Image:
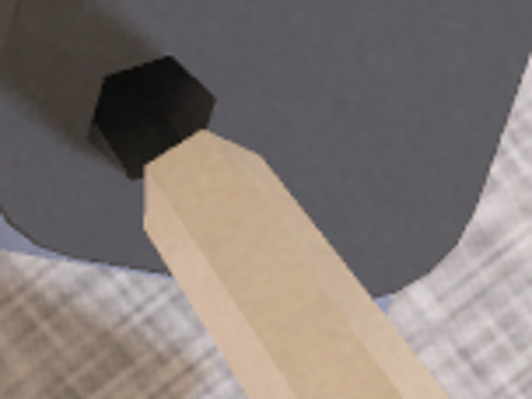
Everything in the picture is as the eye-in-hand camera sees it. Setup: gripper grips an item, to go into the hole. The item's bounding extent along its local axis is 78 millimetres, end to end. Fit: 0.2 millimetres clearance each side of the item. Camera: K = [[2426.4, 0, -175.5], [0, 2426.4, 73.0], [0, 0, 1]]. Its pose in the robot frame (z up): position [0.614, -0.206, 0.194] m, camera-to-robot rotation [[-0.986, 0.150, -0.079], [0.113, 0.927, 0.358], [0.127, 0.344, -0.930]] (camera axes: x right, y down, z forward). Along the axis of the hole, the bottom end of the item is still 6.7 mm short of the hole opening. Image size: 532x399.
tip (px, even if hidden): (200, 189)
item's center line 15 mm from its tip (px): (273, 294)
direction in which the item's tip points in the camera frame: [-0.13, -0.34, 0.93]
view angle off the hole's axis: 26.0°
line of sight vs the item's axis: 28.0°
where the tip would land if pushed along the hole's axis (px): (171, 148)
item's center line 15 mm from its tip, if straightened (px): (273, 294)

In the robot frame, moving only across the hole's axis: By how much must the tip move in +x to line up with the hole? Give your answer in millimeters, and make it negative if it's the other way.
1.2

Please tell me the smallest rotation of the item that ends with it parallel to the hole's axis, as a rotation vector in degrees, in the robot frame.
[0, 0, 0]

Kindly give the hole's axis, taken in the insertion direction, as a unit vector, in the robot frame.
[0.00, 0.00, -1.00]

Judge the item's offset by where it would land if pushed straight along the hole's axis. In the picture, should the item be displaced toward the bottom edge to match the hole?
No

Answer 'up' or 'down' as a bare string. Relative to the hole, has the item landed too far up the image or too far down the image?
down

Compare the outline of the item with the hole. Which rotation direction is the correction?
Clockwise

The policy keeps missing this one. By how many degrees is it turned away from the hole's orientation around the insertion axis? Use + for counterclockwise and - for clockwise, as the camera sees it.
16.1°

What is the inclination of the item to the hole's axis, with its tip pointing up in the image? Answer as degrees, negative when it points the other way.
0.0
